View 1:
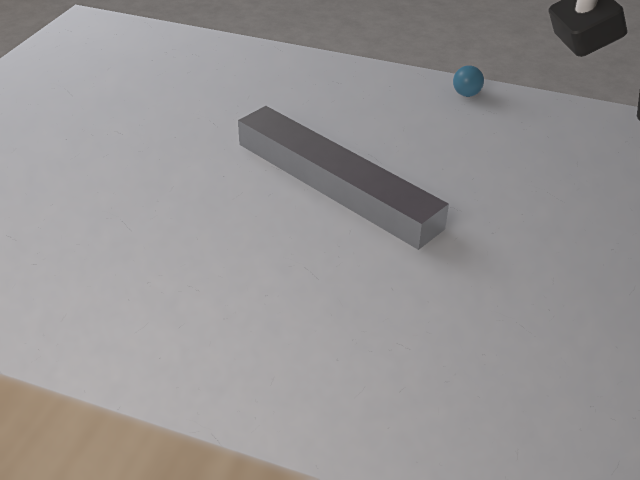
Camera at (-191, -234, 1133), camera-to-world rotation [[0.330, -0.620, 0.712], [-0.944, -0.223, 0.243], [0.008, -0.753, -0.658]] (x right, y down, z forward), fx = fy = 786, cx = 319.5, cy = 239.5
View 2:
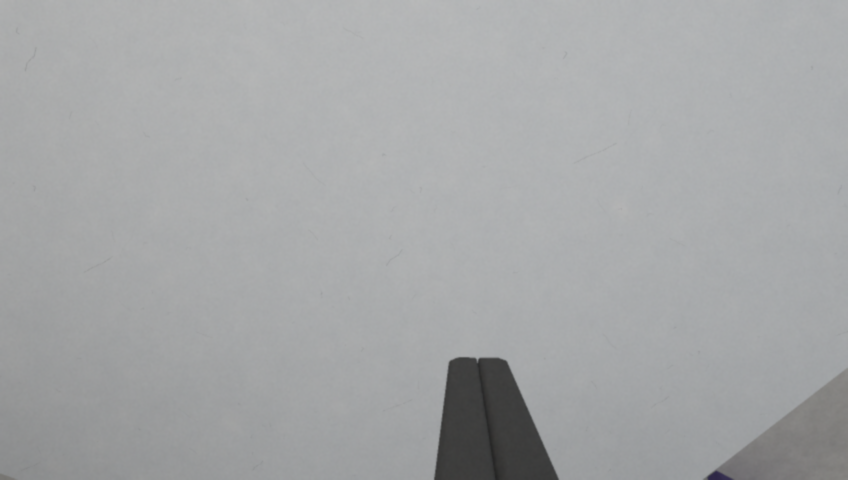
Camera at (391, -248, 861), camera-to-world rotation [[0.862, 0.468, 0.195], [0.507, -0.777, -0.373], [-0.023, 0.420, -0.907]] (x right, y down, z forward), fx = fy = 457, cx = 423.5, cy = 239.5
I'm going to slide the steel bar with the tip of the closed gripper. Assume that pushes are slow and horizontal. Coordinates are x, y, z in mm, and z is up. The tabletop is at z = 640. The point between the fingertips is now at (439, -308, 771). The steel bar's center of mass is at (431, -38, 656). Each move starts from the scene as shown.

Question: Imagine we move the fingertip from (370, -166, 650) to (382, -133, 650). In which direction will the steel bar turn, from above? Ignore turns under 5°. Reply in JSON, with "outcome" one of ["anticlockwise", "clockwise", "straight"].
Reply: {"outcome": "straight"}

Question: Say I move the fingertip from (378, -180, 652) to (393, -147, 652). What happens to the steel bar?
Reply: It slides along with almost no turn.

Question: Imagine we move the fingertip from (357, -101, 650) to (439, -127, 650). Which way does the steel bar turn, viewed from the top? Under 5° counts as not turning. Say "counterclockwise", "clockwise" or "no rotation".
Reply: counterclockwise

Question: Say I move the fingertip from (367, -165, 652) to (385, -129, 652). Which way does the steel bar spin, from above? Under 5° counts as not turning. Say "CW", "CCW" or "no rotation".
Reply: no rotation
